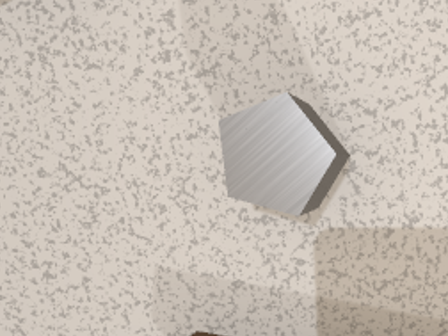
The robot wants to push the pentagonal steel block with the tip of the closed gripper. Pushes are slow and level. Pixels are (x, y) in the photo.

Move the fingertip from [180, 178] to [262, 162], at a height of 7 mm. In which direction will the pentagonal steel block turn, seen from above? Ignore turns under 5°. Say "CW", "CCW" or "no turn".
no turn
